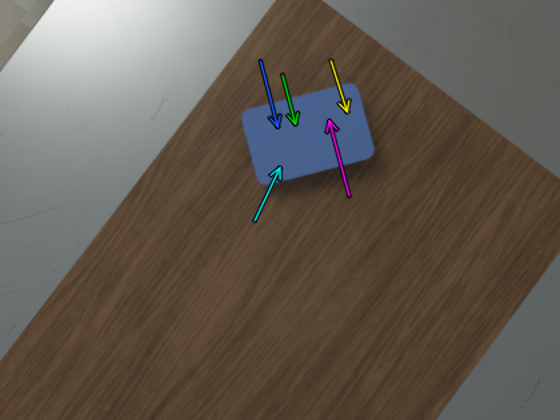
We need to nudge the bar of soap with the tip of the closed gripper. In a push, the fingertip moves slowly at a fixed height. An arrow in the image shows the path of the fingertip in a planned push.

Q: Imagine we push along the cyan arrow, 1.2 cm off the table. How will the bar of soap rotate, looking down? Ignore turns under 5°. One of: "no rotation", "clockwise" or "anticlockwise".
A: clockwise
